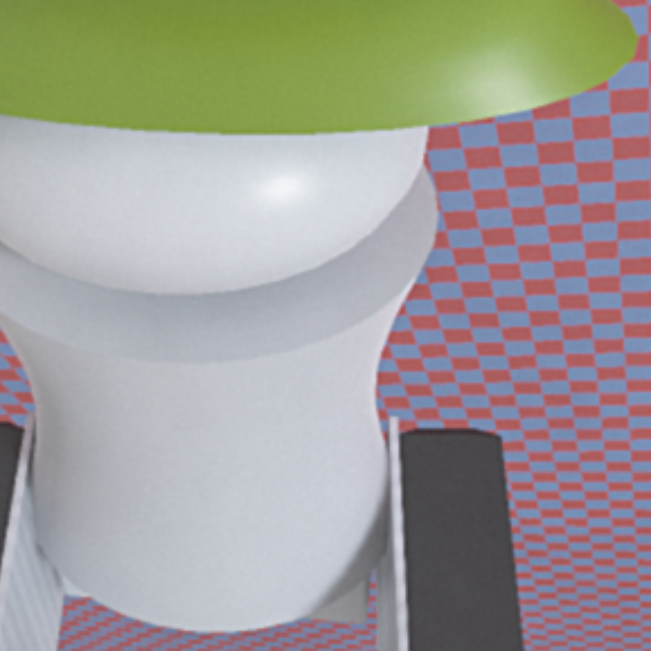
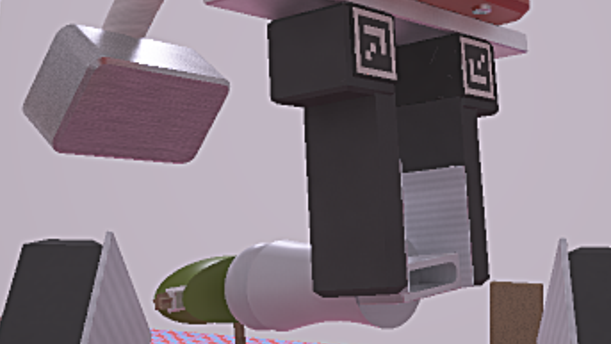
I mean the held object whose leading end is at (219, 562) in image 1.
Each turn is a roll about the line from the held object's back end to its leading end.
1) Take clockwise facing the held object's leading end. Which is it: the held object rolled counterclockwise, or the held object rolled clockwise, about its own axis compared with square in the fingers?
Counterclockwise
